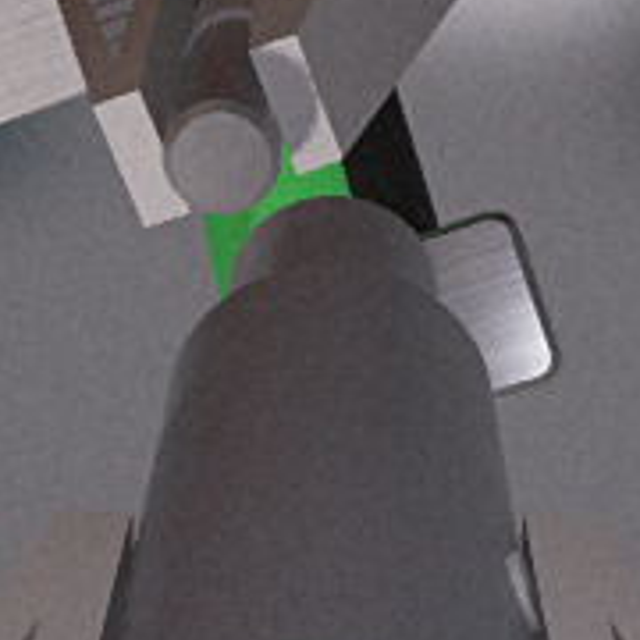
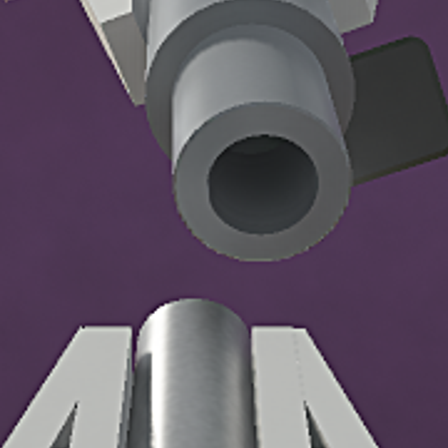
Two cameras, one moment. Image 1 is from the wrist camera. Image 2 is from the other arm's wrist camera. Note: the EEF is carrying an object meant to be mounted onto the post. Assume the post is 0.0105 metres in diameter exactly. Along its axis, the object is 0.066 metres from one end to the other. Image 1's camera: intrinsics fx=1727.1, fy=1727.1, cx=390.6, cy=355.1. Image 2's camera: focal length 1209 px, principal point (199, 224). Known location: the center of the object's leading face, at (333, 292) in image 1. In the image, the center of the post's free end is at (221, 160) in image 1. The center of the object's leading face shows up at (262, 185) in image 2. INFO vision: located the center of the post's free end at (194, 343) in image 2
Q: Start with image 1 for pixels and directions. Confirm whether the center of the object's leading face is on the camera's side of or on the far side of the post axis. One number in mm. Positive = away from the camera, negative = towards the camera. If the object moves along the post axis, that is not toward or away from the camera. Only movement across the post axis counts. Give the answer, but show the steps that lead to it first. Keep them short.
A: Image 1: leading end at (333, 292), post at (221, 160)
Image 2: leading end at (262, 185), post at (194, 343)
Let g be the gap along the axis, d the offset away from image 1's camera, and s the offset to the right in image 1
s ≈ 10.2 mm
In image 1 it looks 8.9 mm out along the axis: 0.29 g + 0.95 d - 0.11 s = 8.9
In image 2 it looks 15.3 mm out along the axis: 0.53 g + 0.76 d + 0.37 s = 15.3
Solving: g = 11.8 mm, d = 7.0 mm
=> 7.0

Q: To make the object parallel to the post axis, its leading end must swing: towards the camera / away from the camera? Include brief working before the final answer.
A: If it were straight, the object would be seen about 21° from end-on
It's seen about 24° from end-on
Its back end leans 24 - 21 = 3° away from the camera, so its leading end points towards the camera
=> Away

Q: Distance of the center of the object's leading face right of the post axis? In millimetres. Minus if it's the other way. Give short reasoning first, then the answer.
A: Leading end at (333, 292), post at (221, 160)
Gap along the axis ≈ 11.5 mm
Pushed straight on, it lands at (332, 245)
Its miss has a component of 116.7 px right
Scale that way ≈ 11.39 px/mm
Offset = 116.7 / 11.39 = 10.2 mm
=> 10.2

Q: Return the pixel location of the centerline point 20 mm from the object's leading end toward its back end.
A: (330, 404)

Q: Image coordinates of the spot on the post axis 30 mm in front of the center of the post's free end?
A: (199, 283)

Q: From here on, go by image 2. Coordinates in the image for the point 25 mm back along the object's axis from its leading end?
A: (248, 86)

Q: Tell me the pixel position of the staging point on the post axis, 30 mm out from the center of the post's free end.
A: (198, 203)

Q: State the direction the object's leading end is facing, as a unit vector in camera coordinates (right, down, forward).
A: [0.02, 0.48, -0.88]

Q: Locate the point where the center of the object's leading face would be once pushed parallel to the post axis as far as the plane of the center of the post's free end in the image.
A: (267, 240)

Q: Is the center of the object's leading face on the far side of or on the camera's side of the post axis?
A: Camera's side

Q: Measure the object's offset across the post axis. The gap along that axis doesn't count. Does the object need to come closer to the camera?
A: No.
